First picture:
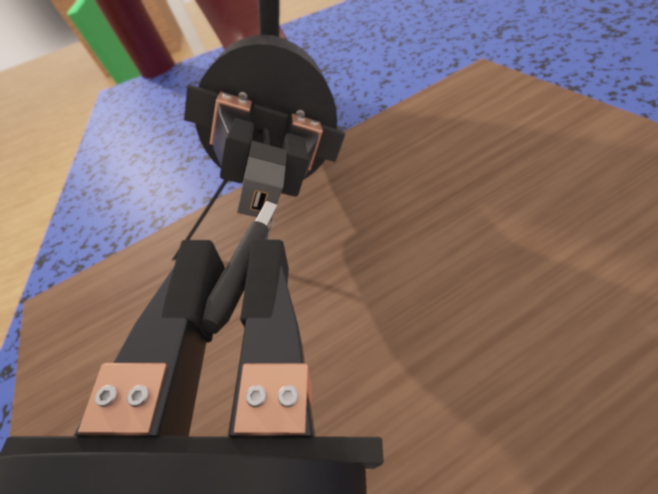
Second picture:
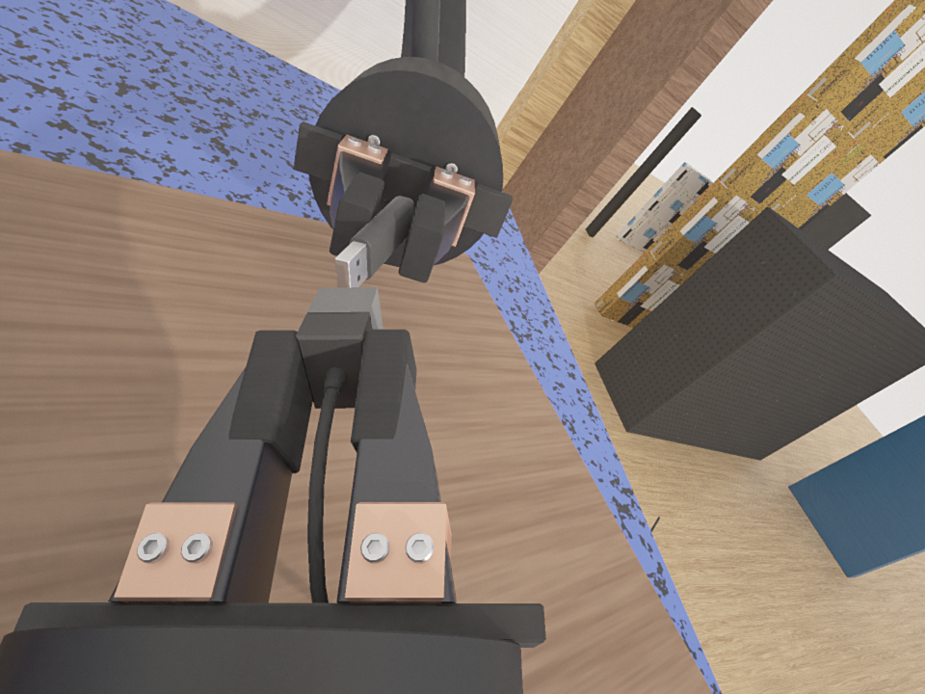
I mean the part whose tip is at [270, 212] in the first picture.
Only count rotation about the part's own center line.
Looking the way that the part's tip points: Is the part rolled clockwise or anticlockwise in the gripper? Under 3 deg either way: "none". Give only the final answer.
Clockwise

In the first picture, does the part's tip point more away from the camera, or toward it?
Away

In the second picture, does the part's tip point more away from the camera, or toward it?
Toward

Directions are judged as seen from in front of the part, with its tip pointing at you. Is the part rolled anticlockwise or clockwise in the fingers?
Anticlockwise

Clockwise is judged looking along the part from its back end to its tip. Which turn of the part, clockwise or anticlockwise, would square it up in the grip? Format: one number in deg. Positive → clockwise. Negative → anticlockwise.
-15

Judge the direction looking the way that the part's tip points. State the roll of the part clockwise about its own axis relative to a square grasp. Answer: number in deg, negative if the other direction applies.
15
